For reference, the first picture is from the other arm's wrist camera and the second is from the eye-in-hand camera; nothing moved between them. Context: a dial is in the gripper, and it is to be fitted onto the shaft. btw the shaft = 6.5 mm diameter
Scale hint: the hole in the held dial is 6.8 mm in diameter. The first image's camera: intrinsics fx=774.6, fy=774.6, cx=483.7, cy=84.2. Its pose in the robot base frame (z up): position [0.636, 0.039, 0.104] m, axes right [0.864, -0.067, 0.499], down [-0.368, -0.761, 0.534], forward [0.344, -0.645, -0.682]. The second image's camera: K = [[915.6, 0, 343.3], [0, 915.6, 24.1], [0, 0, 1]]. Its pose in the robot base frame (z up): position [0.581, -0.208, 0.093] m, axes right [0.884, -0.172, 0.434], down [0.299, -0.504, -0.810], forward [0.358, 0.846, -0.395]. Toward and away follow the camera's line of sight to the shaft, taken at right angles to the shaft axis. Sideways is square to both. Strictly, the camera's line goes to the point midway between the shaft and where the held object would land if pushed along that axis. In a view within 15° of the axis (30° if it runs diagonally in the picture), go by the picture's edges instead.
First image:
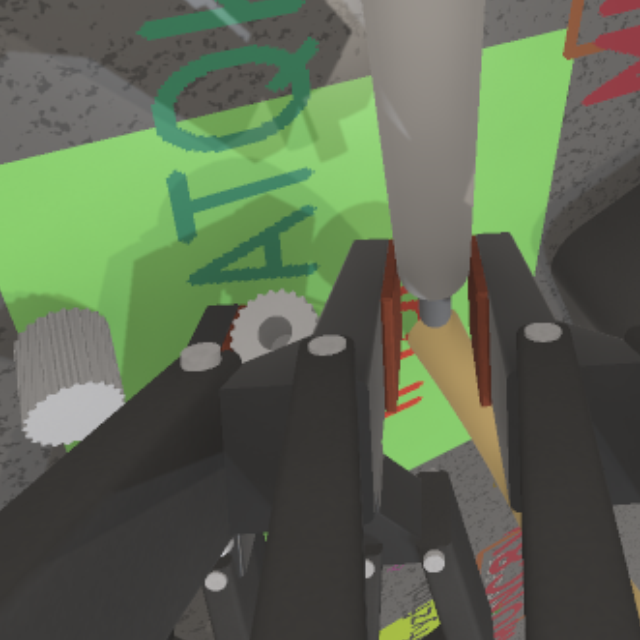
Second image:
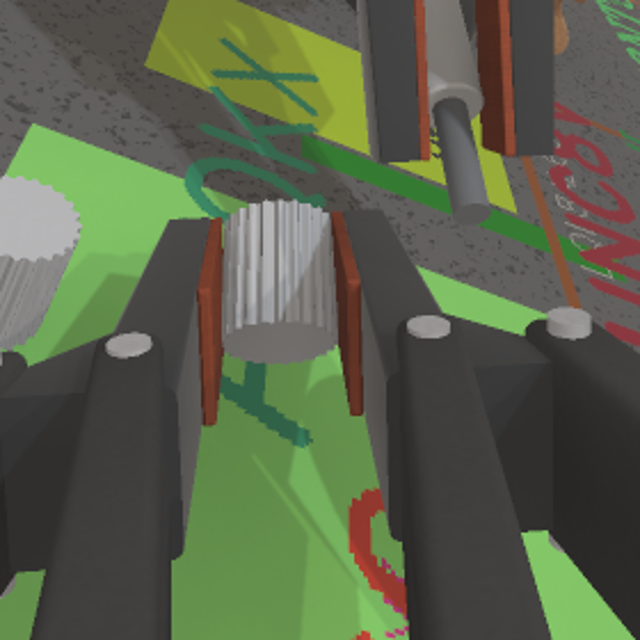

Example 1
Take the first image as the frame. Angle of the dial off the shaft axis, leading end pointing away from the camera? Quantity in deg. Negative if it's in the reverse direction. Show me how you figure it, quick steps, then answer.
Leading end at [275, 332]
10 mm back along its center line: [282, 343]
If it were straight, that would be at [283, 348]
The difference has a component of 4.7 px further from the camera
At about 4.57 px/mm, that's 4.7 / 4.57 = 1.0 mm
Its tail end leans asin(1.0 / 10) = 6° that way, so its leading end points nearer to the camera
Answer: -6
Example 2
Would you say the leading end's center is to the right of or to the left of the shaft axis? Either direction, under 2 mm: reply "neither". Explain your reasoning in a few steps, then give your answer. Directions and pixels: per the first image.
Leading end at [275, 332], shaft at [435, 312]
Gap along the axis ≈ 1.5 mm
Pushed straight on, it lands at [273, 330]
Its miss has a component of 160.8 px to the left
Scale that way ≈ 5.1 px/mm
Offset = 160.8 / 5.1 = 31.5 mm
Answer: left
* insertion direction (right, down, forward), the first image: [0.04, -0.59, -0.81]
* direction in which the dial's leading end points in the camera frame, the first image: [0.08, -0.51, -0.86]
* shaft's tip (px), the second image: [471, 214]
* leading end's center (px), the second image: [279, 226]
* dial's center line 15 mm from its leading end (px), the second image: [279, 315]
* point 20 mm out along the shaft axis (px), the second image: [495, 326]
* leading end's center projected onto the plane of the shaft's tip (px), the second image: [278, 218]
